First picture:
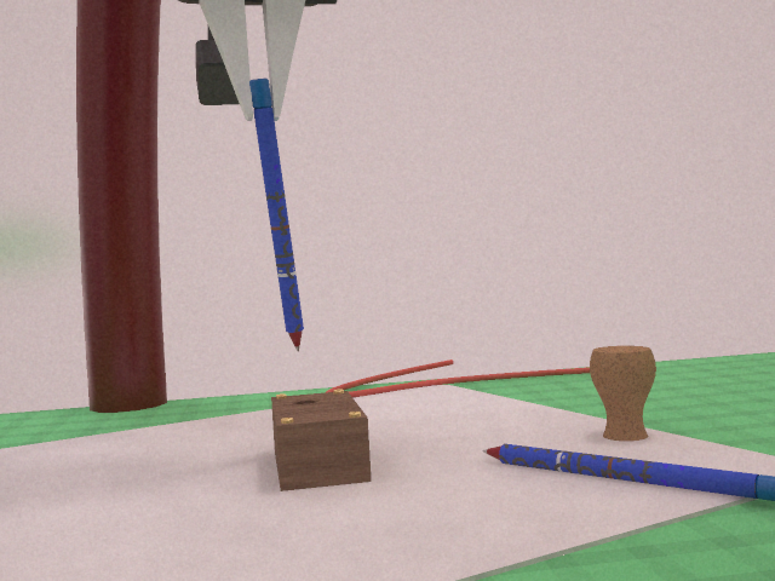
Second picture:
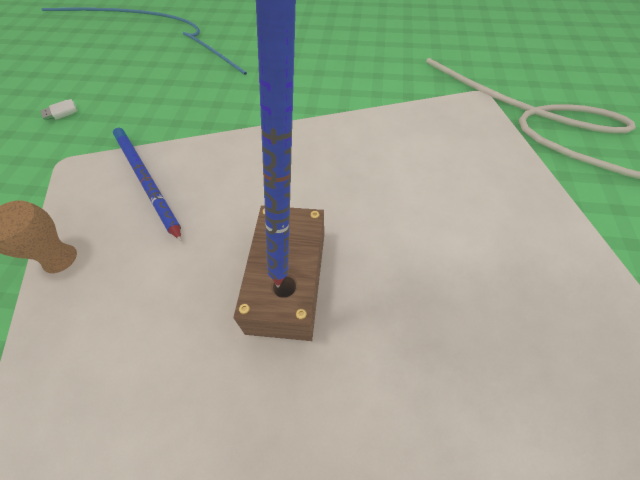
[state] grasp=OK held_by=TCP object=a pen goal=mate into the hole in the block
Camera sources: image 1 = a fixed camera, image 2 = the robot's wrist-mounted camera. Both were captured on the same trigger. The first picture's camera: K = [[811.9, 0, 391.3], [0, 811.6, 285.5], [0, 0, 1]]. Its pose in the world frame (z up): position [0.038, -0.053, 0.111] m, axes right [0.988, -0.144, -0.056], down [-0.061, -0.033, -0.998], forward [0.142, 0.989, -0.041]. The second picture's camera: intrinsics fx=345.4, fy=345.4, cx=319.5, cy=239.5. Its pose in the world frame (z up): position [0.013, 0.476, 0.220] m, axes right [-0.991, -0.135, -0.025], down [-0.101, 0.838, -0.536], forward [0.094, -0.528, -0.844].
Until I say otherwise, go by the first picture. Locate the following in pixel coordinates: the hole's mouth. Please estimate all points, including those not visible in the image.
(305, 401)
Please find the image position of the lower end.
(298, 351)
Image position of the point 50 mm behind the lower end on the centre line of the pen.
(285, 265)
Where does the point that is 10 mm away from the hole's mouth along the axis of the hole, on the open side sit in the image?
(304, 383)
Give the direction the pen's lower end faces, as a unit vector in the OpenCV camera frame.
[0.11, 0.96, 0.25]
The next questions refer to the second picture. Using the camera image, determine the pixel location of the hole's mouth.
(284, 285)
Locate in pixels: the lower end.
(278, 286)
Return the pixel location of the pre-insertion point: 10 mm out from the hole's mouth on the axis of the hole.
(282, 278)
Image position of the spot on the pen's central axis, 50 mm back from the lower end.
(277, 215)
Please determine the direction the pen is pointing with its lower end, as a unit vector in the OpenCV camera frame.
[-0.08, 0.68, 0.73]
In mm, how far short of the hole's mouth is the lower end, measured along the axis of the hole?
26.4 mm
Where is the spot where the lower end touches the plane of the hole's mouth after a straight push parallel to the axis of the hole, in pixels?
(283, 305)
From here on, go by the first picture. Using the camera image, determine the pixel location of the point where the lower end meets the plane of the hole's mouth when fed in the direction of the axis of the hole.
(300, 397)
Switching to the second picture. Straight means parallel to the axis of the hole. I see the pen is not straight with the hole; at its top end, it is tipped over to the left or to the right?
It is tipped to the right.
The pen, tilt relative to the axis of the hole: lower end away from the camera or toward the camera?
toward
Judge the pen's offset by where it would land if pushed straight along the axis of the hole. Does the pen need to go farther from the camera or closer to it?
Farther from the camera, by 12.1 mm.
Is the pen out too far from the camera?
No
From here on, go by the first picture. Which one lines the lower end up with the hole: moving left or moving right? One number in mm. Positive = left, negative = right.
-2.5
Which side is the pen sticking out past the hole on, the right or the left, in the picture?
left
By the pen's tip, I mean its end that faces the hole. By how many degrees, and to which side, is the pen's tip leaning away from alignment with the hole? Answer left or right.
4 degrees, right
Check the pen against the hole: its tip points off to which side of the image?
Right
